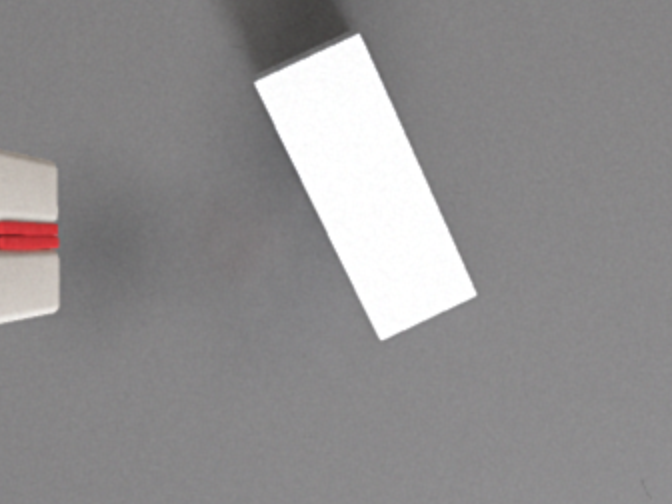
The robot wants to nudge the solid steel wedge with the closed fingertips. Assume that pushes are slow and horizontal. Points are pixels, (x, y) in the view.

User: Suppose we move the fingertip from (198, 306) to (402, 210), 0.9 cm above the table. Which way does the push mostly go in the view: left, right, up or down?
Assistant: right

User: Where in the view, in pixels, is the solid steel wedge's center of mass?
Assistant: (352, 154)

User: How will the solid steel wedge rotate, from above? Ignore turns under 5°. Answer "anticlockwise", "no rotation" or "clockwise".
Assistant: anticlockwise
